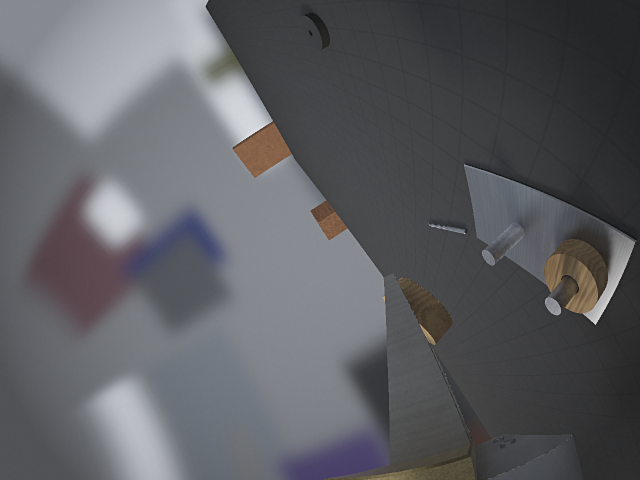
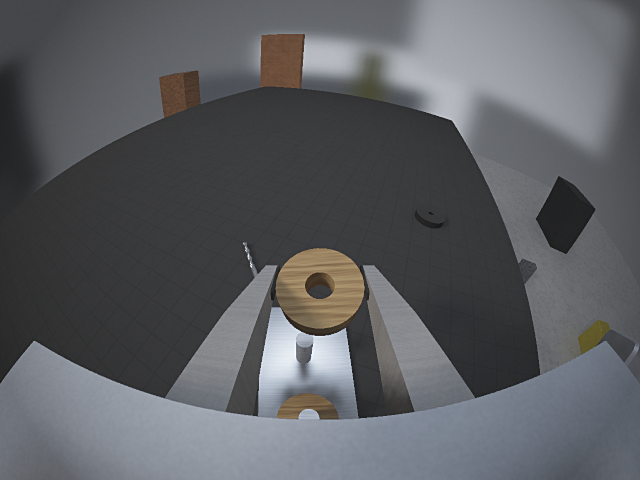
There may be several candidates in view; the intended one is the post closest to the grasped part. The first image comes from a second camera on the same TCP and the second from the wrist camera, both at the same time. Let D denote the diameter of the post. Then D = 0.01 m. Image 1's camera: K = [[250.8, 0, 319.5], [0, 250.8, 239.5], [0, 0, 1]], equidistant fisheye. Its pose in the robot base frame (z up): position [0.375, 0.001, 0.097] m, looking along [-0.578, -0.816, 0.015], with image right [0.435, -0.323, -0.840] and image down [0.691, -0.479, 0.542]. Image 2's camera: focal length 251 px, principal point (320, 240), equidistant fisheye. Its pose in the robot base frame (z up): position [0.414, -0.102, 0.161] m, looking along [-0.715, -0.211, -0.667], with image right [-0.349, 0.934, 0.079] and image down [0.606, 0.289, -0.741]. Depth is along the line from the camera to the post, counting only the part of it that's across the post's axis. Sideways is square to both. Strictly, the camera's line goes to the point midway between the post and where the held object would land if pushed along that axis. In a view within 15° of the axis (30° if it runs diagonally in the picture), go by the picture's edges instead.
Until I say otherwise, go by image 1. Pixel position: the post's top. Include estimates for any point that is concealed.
(488, 257)

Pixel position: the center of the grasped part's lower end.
(425, 301)

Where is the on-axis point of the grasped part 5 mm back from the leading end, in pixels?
(418, 309)

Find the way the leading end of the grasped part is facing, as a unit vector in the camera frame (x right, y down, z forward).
[0.71, -0.69, 0.12]

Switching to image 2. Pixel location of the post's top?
(304, 339)

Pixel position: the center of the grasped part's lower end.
(320, 297)

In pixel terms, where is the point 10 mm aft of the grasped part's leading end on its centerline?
(320, 287)

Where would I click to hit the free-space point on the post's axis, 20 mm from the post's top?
(305, 322)

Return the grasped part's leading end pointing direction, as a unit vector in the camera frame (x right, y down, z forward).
[0.01, 0.58, 0.81]

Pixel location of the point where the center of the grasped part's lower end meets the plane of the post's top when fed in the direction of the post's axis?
(314, 340)

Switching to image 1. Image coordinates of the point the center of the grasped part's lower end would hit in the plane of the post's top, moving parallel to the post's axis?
(488, 251)

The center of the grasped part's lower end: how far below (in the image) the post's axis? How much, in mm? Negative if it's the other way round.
-2

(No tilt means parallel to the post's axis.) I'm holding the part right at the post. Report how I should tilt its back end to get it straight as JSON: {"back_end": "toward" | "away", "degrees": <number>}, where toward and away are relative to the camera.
{"back_end": "away", "degrees": 2.0}

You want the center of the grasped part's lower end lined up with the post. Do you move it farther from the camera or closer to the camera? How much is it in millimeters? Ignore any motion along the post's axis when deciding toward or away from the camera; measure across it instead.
Farther, 5 mm

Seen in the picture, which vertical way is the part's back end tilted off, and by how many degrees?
Down, 13.5°

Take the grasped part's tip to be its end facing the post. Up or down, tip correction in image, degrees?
Down 13.5°

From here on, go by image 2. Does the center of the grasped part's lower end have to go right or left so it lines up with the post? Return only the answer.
Left

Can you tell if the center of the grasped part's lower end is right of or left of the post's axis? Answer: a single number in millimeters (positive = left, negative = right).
-5
